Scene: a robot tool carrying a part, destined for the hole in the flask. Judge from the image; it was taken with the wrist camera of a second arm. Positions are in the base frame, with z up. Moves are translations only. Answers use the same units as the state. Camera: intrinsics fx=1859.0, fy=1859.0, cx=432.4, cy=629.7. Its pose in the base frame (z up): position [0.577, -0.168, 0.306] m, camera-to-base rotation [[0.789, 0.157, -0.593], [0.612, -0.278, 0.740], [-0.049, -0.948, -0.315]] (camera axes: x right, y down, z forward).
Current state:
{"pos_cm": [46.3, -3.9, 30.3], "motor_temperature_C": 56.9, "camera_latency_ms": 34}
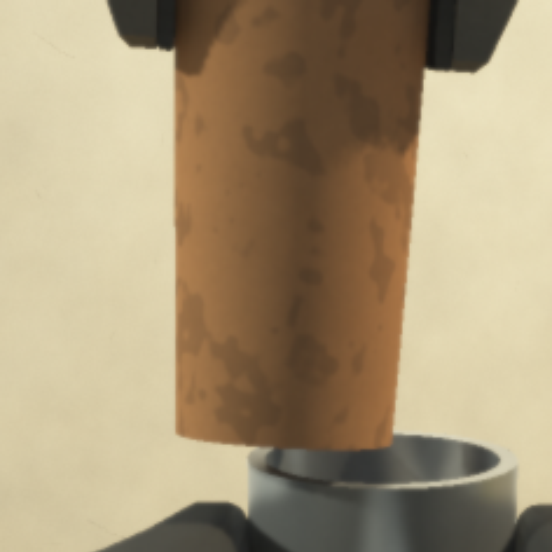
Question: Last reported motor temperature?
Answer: 56.9 C
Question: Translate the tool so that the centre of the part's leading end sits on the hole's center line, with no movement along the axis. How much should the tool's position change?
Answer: [0.5, 0.9, -0.1]
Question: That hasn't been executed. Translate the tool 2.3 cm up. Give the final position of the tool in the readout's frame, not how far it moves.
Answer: [46.3, -3.9, 32.6]
